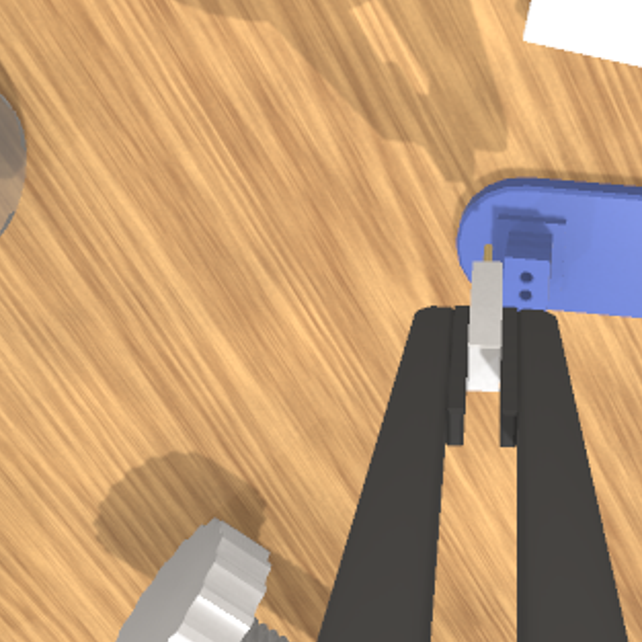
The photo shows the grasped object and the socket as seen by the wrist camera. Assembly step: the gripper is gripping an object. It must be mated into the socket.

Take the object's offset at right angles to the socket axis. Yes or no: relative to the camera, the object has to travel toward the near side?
No
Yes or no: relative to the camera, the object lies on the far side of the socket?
No
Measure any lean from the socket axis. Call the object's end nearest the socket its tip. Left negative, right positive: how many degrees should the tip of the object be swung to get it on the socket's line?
5°
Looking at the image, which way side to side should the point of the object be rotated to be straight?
Right
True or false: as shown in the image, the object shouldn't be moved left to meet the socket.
True
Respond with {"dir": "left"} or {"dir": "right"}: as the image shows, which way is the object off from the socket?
{"dir": "left"}
